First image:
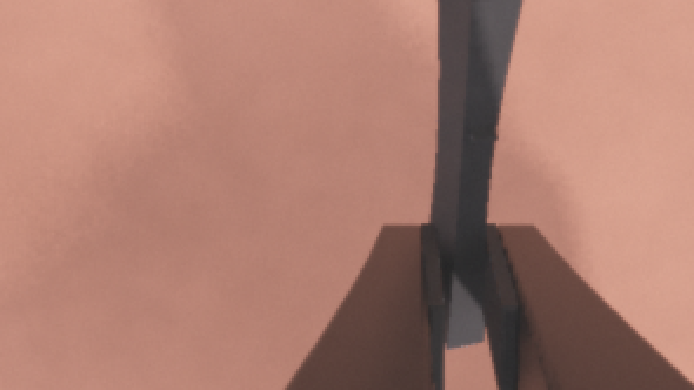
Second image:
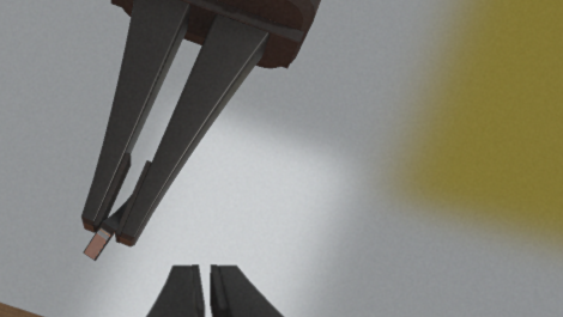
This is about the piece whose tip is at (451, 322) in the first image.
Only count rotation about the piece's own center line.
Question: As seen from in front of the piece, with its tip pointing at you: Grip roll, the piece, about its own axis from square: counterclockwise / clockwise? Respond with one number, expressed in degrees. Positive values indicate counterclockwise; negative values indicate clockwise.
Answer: -14
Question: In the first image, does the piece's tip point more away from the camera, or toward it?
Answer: away
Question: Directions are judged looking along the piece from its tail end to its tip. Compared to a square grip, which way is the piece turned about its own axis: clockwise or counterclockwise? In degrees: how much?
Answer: counterclockwise, 14°
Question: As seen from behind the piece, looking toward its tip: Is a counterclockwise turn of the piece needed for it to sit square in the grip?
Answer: no
